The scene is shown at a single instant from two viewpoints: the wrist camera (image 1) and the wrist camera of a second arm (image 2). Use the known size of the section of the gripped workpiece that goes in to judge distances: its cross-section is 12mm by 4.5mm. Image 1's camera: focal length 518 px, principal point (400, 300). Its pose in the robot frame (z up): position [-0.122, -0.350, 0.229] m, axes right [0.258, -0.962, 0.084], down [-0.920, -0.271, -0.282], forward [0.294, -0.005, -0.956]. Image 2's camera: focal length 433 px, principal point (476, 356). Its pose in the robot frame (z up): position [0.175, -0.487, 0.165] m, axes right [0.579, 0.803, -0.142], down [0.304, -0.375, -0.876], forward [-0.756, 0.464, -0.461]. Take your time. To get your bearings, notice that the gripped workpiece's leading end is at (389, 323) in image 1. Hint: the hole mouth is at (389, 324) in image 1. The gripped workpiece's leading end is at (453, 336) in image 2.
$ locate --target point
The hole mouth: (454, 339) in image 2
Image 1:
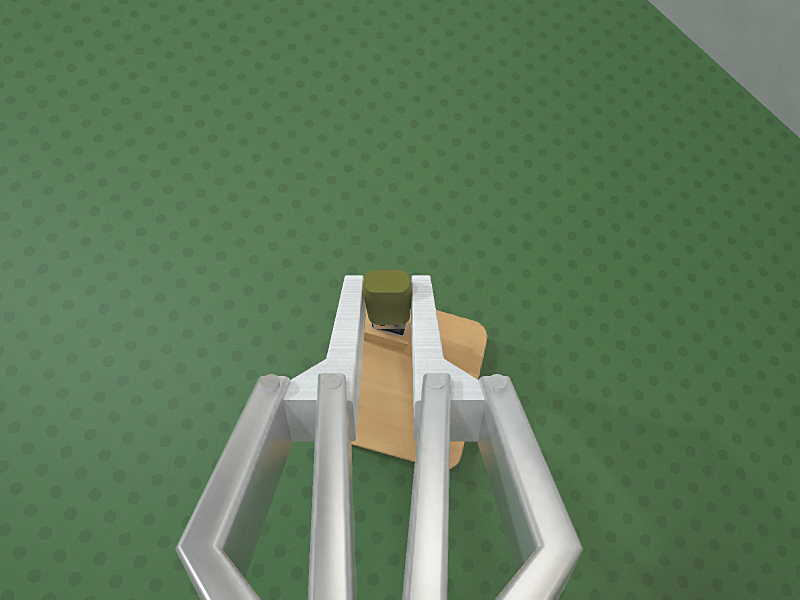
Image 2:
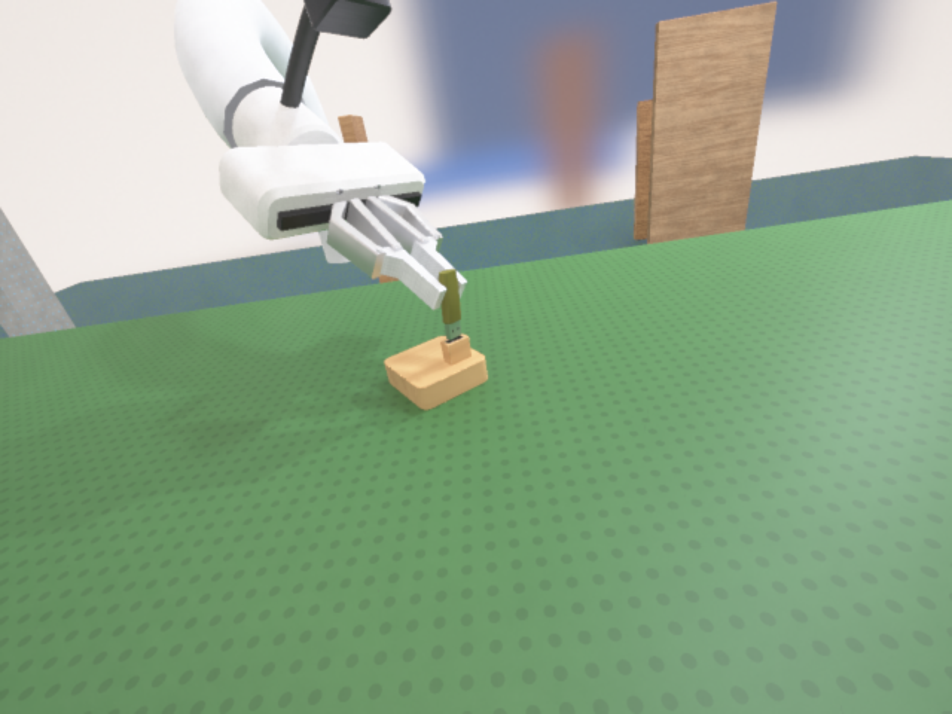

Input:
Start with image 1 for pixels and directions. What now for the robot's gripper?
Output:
Tilt the gripped workpiece's back end 5° right, pivoting on its tip. Turn it 15° clockwise, as seen from its back end. Then push it straight in.
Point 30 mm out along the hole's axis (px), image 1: (394, 303)
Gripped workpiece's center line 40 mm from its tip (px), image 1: (387, 289)
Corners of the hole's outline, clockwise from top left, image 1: (375, 314), (406, 323), (403, 335), (371, 326)
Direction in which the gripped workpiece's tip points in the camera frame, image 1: [0.00, 0.30, 0.95]
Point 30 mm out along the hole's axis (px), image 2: (447, 300)
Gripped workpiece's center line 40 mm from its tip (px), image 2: (448, 282)
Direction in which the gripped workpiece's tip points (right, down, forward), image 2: [0.07, 0.91, 0.42]
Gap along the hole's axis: 2 mm
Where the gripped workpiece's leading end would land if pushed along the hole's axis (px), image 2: (454, 339)
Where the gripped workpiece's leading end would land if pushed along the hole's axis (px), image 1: (389, 324)
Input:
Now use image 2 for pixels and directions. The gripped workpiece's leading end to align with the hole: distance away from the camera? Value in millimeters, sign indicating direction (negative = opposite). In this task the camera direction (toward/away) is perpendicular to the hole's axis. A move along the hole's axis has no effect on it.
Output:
0
